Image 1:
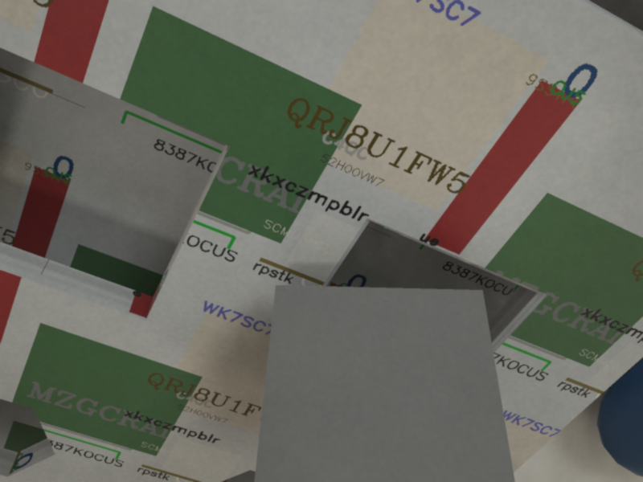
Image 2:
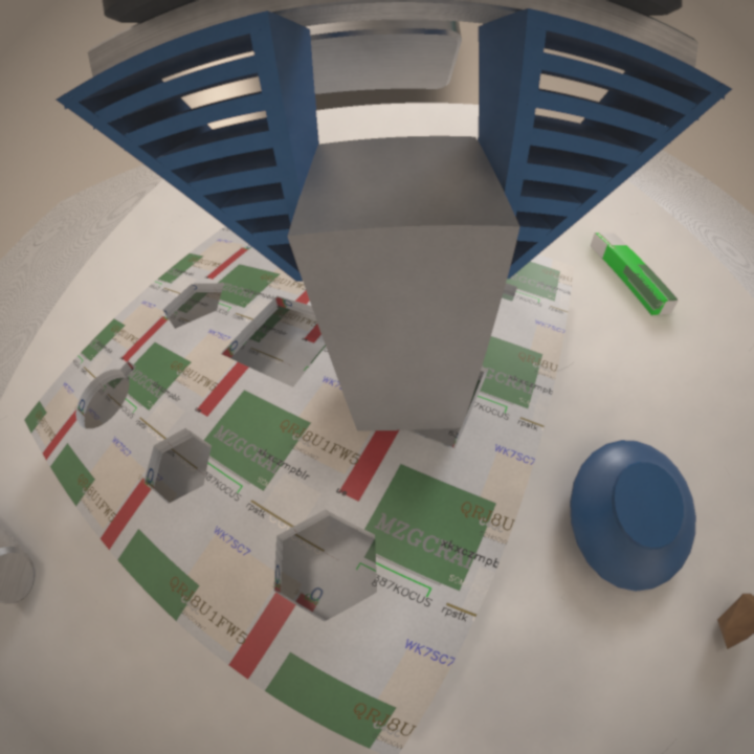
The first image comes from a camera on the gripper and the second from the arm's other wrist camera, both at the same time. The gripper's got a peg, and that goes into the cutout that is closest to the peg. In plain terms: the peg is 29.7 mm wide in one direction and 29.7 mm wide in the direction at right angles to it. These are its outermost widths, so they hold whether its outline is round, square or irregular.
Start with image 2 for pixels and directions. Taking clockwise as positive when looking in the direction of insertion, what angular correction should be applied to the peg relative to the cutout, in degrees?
27°
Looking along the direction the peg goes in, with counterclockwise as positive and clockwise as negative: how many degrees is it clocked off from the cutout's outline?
27°
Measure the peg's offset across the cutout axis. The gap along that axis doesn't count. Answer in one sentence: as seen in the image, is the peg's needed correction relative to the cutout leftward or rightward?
Its needed correction is rightward.
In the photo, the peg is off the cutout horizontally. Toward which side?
The left side
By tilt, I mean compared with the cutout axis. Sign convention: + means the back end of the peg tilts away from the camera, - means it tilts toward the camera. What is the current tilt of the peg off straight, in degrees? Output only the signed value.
-9
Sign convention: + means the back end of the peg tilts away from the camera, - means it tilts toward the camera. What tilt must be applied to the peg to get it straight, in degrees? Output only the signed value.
+9
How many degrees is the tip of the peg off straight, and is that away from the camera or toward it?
9°, away from the camera
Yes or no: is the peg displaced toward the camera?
Yes
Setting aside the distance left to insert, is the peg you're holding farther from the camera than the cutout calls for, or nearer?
Nearer
